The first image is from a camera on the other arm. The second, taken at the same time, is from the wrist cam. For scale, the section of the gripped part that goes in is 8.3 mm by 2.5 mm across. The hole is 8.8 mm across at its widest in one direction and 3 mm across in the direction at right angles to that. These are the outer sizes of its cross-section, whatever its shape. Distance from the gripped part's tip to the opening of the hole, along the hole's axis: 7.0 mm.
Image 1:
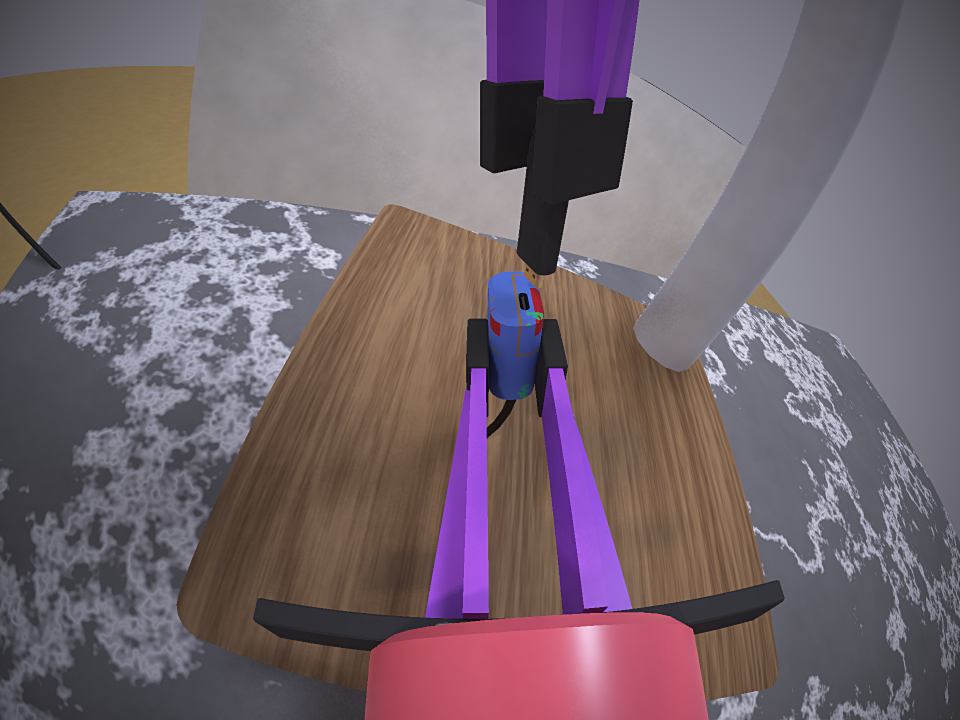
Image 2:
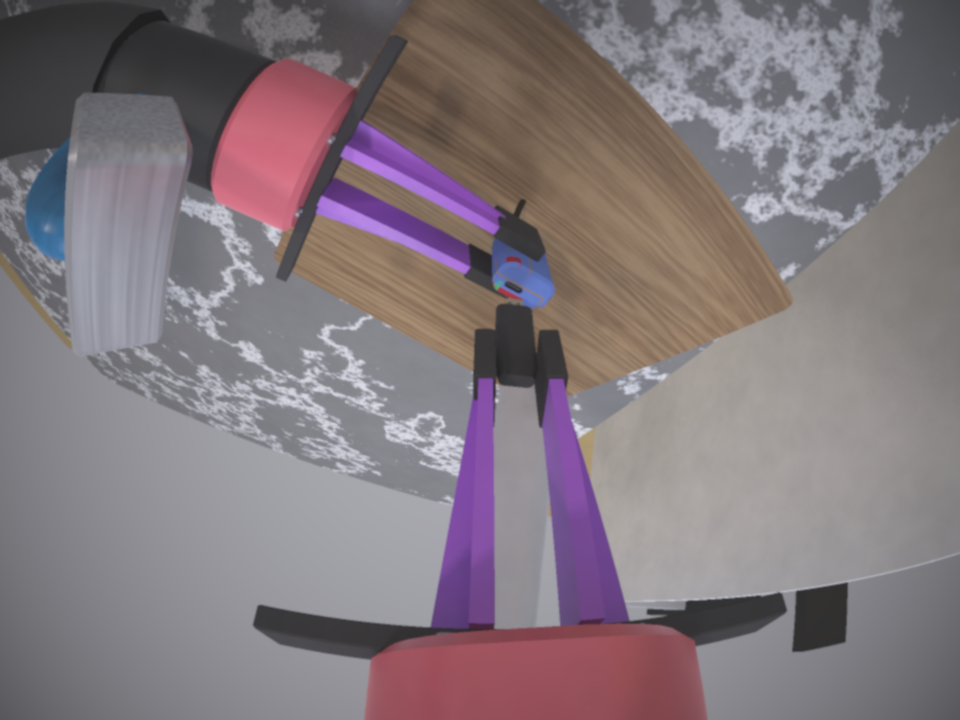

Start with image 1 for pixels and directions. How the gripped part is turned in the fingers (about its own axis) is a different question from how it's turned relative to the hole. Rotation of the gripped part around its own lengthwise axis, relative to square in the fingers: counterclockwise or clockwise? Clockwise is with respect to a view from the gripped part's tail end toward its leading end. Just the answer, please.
Clockwise

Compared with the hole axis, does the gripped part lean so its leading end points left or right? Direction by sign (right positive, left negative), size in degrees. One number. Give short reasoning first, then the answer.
Leading end at (532, 281)
20 mm back along its center line: (541, 223)
If it were straight, that would be at (538, 223)
The difference has a component of 3.4 px right
At about 3.59 px/mm, that's 3.4 / 3.59 = 0.9 mm
Its tail end leans asin(0.9 / 20) = 3° that way, so its leading end points left
=> -3

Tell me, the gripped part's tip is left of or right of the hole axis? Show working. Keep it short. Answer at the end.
Leading end at (532, 281), hole at (523, 301)
Gap along the axis ≈ 7.0 mm
Pushed straight in, it lands at (530, 299)
Its miss has a component of 6.7 px right
Scale that way ≈ 3.18 px/mm
Offset = 6.7 / 3.18 = 2.1 mm
=> Right

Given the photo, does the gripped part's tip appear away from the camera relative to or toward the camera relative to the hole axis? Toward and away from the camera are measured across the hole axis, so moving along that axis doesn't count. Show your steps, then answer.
Image 1: leading end at (532, 281), hole at (523, 301)
Image 2: leading end at (513, 301), hole at (513, 287)
Let g be the gap along the axis, d the offset away from image 1's camera, and s the offset to the right in image 1
s ≈ 2.1 mm
In image 1 it looks 6.4 mm out along the axis: 0.78 g + 0.62 d - 0.01 s = 6.4
In image 2 it looks -0.6 mm across the axis (right is positive): 0.67 d - 0.75 s = -0.6
Solving: g = 7.1 mm, d = 1.5 mm
=> Away

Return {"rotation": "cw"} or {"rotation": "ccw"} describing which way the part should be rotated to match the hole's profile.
{"rotation": "cw"}

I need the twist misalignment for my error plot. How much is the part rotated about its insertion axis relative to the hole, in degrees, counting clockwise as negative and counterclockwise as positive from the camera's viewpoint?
24°
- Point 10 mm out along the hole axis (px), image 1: (526, 275)
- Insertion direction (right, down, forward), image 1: [0.00, 0.69, 0.72]
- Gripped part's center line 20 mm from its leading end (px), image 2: (514, 330)
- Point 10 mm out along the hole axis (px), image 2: (514, 299)
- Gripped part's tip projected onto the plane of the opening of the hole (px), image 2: (512, 292)

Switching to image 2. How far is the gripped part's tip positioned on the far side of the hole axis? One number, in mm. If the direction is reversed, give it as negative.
+2.5

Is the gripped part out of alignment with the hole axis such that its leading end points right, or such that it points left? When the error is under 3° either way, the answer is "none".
none

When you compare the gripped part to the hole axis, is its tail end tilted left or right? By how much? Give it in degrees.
2° left
